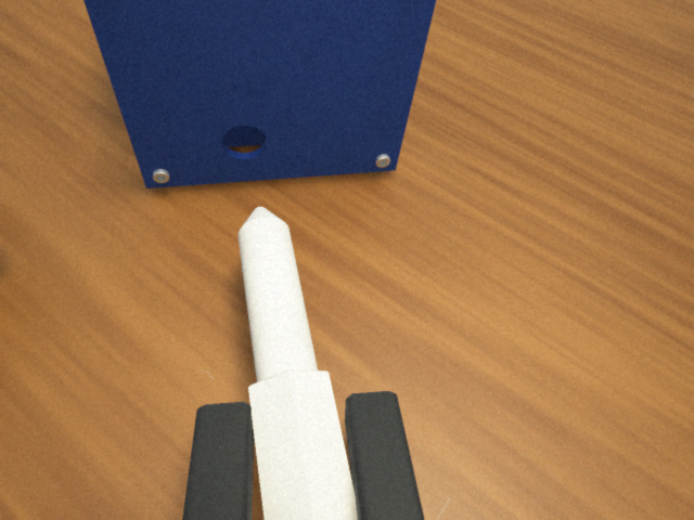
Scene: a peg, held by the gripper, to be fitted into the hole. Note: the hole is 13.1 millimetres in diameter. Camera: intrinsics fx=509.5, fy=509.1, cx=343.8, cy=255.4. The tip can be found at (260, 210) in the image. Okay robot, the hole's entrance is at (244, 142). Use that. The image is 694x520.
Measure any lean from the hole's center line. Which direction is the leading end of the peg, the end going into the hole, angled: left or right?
left

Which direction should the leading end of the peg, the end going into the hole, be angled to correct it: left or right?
right

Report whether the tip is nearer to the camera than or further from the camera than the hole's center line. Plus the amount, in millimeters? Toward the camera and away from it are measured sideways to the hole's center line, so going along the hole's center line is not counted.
nearer, 2.7 mm

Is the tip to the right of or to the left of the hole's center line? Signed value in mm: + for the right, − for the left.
2.1

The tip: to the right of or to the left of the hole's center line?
right
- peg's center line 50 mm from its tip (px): (290, 394)
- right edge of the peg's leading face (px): (265, 209)
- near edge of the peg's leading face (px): (259, 206)
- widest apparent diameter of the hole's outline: 45 px
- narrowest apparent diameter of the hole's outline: 33 px
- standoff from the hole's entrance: 28.8 mm
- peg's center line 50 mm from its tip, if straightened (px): (282, 395)
